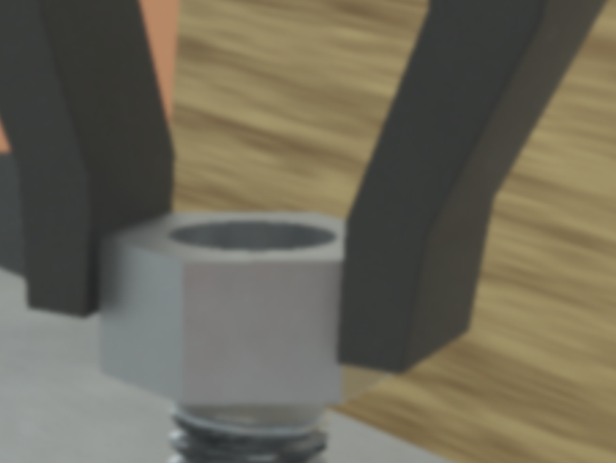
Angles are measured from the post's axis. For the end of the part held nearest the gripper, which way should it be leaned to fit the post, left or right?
right
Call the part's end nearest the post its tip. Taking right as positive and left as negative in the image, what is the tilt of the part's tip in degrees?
4°
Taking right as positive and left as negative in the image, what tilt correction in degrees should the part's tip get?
-4°
